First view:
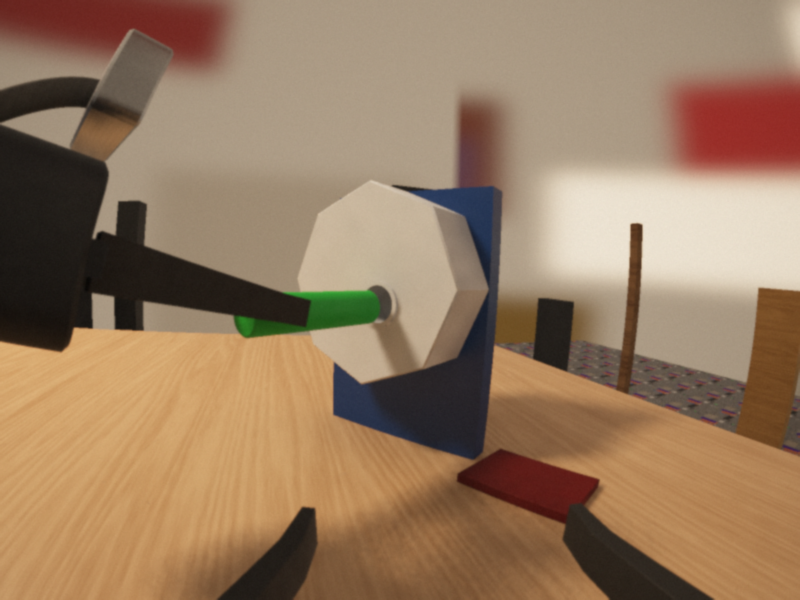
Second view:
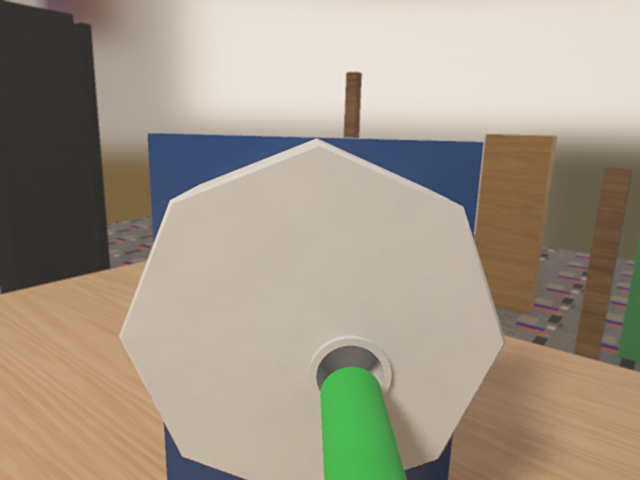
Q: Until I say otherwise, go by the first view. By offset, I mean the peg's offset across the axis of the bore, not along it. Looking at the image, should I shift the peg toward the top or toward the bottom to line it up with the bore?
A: Shift it toward the top of the image.

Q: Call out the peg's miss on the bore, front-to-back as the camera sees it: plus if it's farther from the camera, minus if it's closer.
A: +0.7 mm

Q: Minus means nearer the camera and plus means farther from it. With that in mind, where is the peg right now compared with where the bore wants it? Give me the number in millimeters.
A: +0.7 mm

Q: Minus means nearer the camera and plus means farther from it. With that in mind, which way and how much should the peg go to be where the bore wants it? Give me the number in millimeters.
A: -0.7 mm
